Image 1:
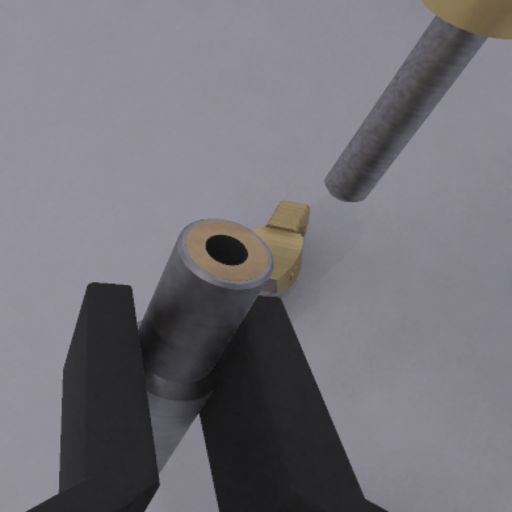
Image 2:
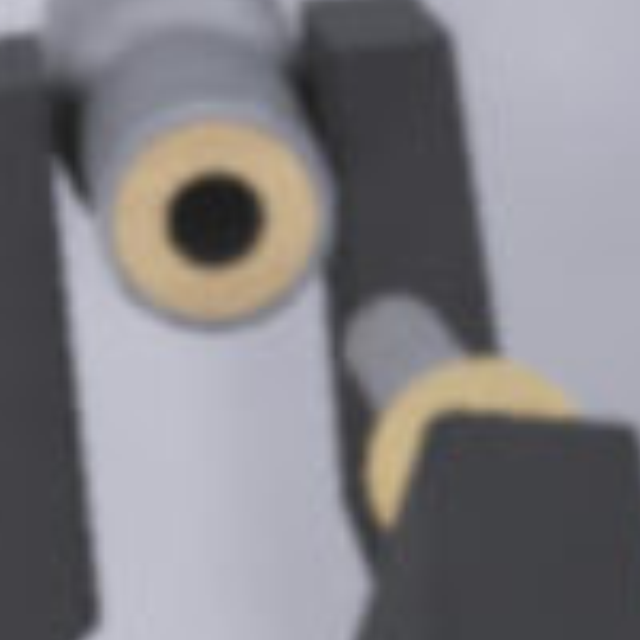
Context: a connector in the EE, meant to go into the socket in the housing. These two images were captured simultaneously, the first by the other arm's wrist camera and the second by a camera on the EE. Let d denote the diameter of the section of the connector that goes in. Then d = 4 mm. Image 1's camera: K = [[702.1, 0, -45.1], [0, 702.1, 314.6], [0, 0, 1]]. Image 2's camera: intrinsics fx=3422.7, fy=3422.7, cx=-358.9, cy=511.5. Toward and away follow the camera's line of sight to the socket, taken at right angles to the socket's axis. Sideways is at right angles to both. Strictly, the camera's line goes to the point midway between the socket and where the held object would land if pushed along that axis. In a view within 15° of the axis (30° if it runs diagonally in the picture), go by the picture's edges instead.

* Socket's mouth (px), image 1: x=226, y=250
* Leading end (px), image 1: x=342, y=192
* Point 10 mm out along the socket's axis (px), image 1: x=262, y=180
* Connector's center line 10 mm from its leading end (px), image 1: x=407, y=101
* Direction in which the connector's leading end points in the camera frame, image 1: [-0.11, 0.62, 0.78]
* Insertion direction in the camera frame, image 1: [-0.05, 0.61, 0.79]
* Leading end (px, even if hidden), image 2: x=391, y=340
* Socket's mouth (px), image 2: x=214, y=220
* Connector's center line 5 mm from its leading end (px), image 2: x=413, y=372
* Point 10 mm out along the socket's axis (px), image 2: x=231, y=277
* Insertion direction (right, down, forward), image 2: [0.09, -0.32, 0.94]
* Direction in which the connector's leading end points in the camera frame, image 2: [0.03, -0.30, 0.95]
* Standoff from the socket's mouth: 11.9 mm
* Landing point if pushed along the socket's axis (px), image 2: x=360, y=268
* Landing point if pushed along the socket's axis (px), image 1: x=288, y=274

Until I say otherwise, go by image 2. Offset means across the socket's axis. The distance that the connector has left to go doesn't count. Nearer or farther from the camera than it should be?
farther

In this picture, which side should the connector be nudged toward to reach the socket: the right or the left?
It should be nudged toward the left.

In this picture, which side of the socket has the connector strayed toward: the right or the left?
It has strayed toward the right.

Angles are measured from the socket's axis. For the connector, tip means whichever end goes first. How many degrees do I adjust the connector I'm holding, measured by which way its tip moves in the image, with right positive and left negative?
4°

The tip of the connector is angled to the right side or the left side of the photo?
It is angled to the left side.

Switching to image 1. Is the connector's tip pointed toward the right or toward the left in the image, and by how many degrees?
Toward the left, 3°

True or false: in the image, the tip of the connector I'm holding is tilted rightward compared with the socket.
False
